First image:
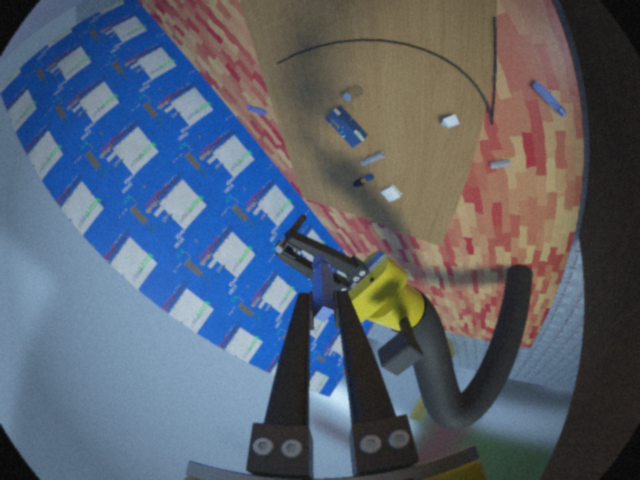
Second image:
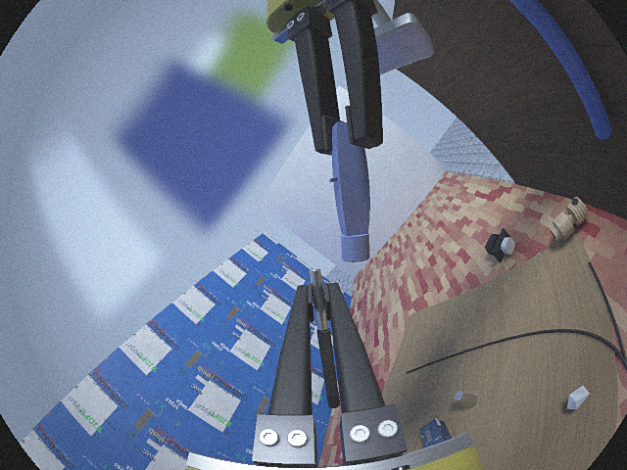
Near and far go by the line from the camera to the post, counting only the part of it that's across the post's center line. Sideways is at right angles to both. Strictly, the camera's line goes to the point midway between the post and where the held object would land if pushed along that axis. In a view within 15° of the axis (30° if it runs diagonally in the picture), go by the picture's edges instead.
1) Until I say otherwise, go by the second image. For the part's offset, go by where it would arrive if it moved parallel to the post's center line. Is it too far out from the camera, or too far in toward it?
Too far in toward the camera, 26.0 mm.
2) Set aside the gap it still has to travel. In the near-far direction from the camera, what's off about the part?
It's too near the camera.
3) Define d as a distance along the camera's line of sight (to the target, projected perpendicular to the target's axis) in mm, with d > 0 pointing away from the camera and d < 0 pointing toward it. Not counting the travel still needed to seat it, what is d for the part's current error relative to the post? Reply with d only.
-26.0
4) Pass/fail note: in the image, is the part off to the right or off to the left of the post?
Off to the right
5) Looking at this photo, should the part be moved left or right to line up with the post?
It should be moved left.
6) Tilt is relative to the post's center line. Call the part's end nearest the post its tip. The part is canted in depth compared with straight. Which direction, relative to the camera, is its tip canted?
Away from the camera
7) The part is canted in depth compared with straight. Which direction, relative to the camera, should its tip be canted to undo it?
Toward the camera
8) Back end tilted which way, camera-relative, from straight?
Toward the camera.
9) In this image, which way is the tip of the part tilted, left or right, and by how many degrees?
Left, 4 degrees
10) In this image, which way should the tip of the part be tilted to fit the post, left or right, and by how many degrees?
Right, 4 degrees
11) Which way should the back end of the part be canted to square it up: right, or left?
It should be canted left.
